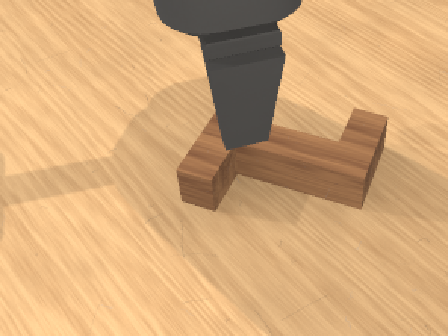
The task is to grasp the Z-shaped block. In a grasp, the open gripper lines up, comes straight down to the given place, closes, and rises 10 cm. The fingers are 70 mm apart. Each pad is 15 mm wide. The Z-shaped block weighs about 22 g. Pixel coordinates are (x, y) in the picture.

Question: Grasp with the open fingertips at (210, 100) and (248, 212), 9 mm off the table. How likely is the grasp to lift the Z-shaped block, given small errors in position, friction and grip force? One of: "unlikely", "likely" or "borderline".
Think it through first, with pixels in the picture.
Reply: Way in: clear.
The fingers overlap it by 11 mm from their tips.
Width at the pads: 32 mm
Once gripped, the pads press on it about 20° from head-on.
Weight: about 22 g
Center of mass: (286, 158), 28 mm horizontally from the middle of where it's gripped
The pads can hold that.
Answer: likely
